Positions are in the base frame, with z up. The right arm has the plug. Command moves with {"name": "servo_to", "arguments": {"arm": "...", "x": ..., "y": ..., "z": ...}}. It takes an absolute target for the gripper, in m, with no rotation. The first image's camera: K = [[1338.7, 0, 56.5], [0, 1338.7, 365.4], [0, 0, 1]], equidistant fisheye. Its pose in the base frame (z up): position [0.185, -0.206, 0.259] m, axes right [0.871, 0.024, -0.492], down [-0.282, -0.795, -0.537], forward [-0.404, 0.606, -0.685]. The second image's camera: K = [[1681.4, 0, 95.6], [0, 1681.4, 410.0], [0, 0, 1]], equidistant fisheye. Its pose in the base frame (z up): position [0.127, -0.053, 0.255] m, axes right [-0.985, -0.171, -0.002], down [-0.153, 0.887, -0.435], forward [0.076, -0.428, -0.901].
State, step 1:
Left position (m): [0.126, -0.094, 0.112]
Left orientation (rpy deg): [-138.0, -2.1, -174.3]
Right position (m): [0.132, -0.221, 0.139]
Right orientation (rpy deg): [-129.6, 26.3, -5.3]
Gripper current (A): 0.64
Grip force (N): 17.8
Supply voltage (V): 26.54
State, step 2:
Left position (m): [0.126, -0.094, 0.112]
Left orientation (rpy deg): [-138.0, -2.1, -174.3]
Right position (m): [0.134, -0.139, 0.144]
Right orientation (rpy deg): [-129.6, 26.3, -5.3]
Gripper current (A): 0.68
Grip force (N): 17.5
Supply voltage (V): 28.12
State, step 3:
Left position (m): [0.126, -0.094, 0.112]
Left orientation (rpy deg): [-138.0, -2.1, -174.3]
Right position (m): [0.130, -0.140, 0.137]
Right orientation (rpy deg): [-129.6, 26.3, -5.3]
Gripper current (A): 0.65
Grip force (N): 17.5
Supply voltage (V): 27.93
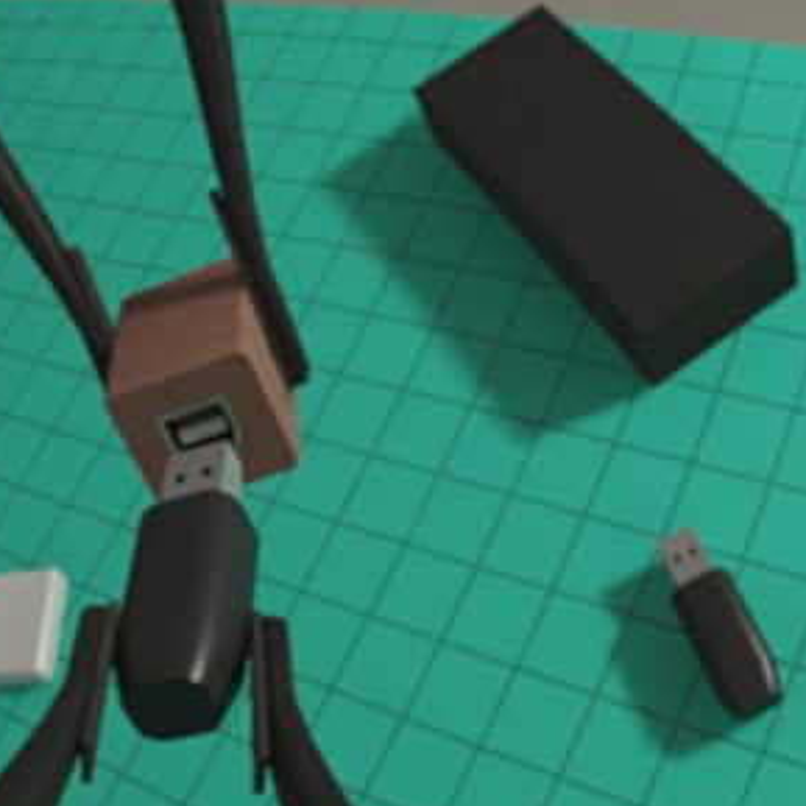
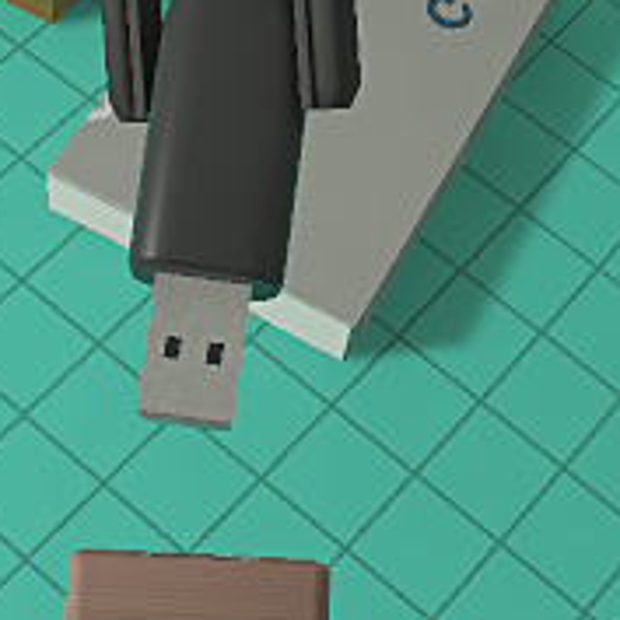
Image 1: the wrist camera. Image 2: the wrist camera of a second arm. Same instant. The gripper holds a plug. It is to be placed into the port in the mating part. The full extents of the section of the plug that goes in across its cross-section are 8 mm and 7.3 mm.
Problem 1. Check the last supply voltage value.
27.93 V
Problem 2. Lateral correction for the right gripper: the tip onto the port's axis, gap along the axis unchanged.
{"name": "servo_to", "arguments": {"arm": "right", "x": 0.128, "y": -0.141, "z": 0.136}}
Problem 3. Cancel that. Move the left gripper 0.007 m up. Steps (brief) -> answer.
Now at [0.126, -0.094, 0.112]
Move by [0.000, 0.000, 0.007]
x: 0.126 + 0.000 = 0.126
y: -0.094 + 0.000 = -0.094
z: 0.112 + 0.007 = 0.119
=> {"name": "servo_to", "arguments": {"arm": "left", "x": 0.126, "y": -0.094, "z": 0.119}}
